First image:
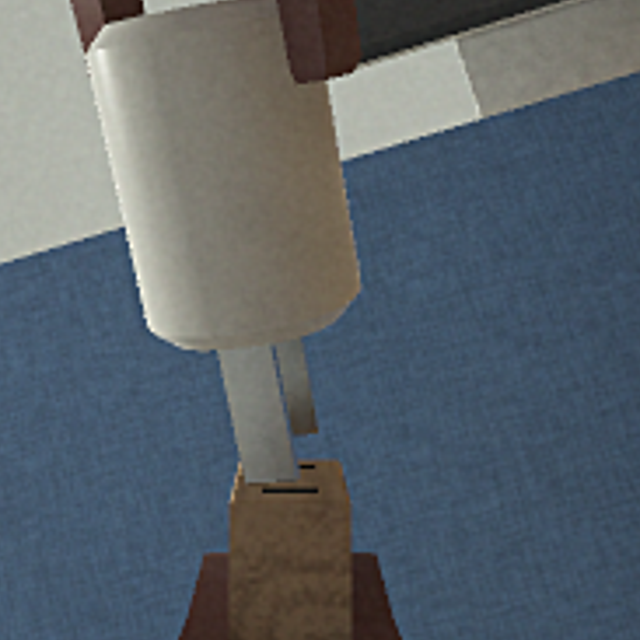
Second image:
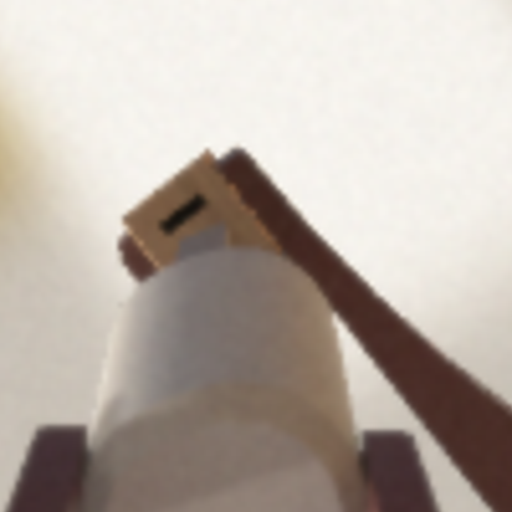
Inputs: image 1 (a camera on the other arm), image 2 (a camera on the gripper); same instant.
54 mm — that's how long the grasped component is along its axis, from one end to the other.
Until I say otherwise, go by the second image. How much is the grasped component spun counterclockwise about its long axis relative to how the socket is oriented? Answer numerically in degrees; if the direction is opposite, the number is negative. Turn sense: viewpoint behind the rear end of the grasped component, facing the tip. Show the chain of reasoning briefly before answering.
Across its tip, its midline runs from (202, 287) to (248, 268)
Matched to the socket, that would run from (205, 292) to (245, 263)
So it's rolled about 14° clockwise
Answer: -14
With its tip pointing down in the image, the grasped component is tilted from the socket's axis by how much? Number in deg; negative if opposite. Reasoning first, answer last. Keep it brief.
Tip at (225, 278)
50 mm back along its center line: (223, 499)
If it were straight, that would be at (224, 341)
The difference has a component of 162.2 px down in the image
At about 11.38 px/mm, that's 162.2 / 11.38 = 14.3 mm
Its rear end leans asin(14.3 / 50) = 17° that way, so its tip points up in the image
Answer: -17
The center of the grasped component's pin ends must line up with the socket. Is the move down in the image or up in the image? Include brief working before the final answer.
Tip at (225, 278), socket at (214, 253)
Gap along the axis ≈ 3.4 mm
Pushed straight in, it lands at (225, 275)
Its miss has a component of 21.8 px down in the image
Scale that way ≈ 7.84 px/mm
Offset = 21.8 / 7.84 = 2.8 mm
Answer: Up
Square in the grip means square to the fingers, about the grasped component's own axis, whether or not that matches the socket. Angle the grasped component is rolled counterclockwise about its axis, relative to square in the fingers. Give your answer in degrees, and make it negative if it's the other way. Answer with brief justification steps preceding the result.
Across its tip, its midline runs from (202, 287) to (248, 268)
Square in the fingers, that would run from (200, 277) to (250, 278)
So it's rolled about 25° counterclockwise
Answer: 25
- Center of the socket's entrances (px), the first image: (290, 477)
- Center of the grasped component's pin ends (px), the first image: (285, 456)
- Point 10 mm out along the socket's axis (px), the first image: (290, 398)
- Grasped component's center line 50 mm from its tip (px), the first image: (203, 44)
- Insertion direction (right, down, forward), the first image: [0.00, 1.00, 0.02]
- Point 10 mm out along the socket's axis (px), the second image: (213, 261)
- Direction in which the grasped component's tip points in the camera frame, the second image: [0.02, -0.23, 0.97]
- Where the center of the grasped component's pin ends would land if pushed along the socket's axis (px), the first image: (285, 483)
